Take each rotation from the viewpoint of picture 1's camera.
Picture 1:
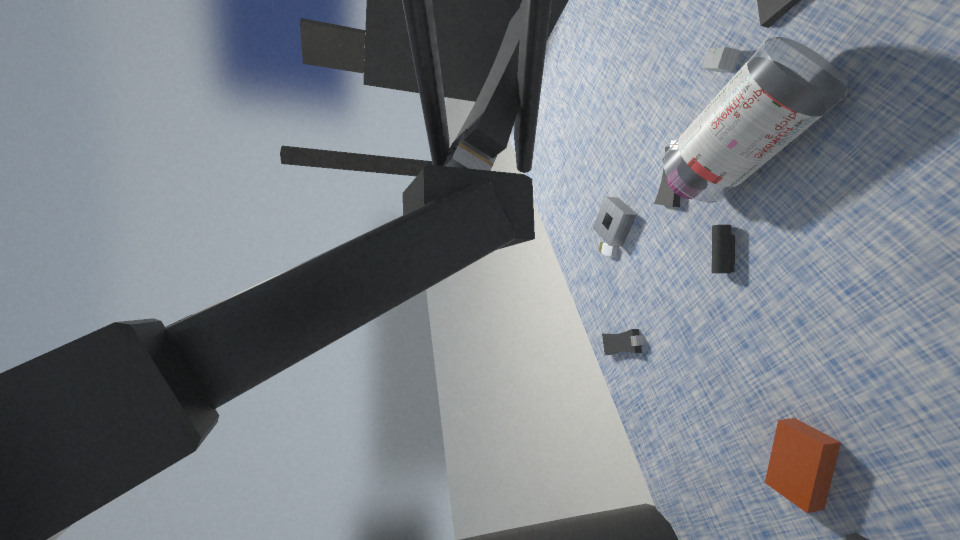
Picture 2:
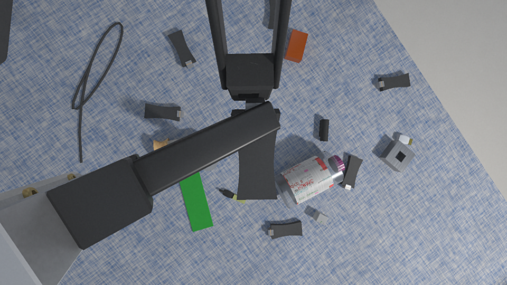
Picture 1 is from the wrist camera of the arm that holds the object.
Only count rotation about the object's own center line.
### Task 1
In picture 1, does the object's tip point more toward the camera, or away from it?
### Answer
Toward
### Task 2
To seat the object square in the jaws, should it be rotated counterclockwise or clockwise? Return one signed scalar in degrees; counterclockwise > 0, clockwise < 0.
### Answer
+27.2
